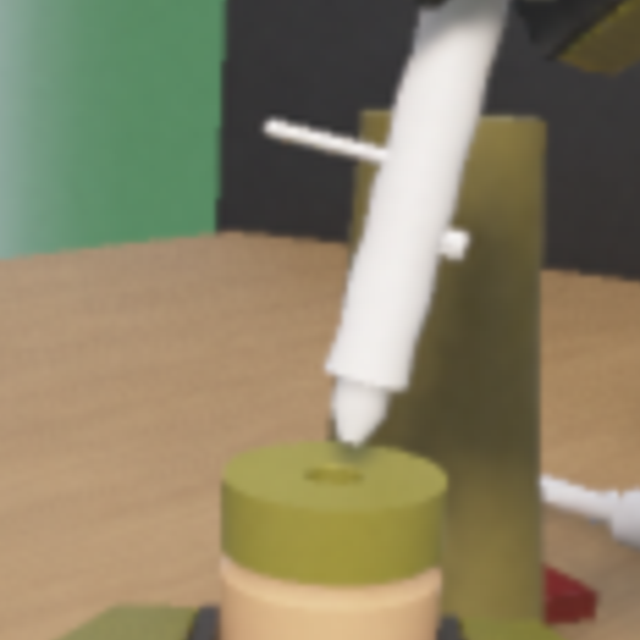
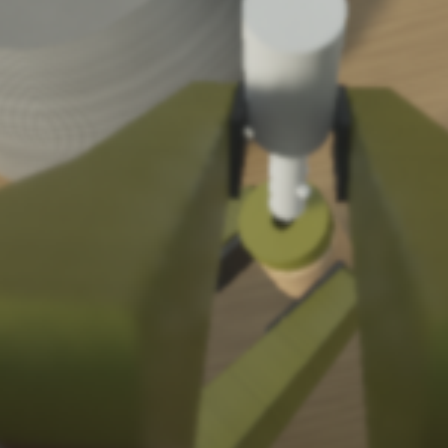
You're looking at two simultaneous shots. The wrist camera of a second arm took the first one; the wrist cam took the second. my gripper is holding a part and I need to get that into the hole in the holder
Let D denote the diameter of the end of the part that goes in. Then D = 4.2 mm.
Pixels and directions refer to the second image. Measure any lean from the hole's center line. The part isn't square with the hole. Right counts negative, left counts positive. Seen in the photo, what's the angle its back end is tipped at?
-16°
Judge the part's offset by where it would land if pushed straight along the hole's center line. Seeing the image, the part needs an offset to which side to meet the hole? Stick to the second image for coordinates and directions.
The left
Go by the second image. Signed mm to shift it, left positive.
1.6 mm
